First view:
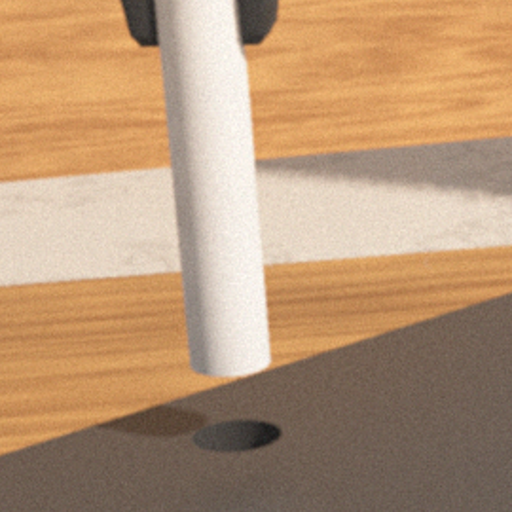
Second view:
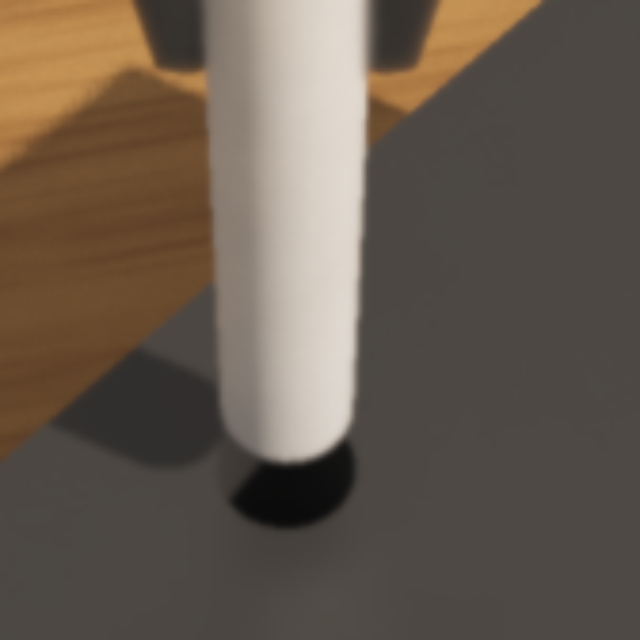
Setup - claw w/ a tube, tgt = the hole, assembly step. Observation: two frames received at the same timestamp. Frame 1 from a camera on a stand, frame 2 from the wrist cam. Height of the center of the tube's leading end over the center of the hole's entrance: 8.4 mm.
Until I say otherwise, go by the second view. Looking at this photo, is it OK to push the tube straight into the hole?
Yes. It's lined up and straight, so guide it straight in.
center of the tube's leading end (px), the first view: (230,363)
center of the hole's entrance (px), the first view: (236,435)
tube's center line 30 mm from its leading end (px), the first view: (205,84)
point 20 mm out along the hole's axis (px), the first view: (221,258)
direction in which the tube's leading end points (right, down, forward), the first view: [0.03, 0.93, 0.38]
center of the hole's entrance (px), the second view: (286,468)
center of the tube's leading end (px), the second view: (286,404)
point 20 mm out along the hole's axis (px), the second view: (286,300)
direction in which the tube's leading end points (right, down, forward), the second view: [0.00, 0.49, 0.87]
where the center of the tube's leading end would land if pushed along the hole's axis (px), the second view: (286,470)
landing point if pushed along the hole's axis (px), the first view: (236,436)
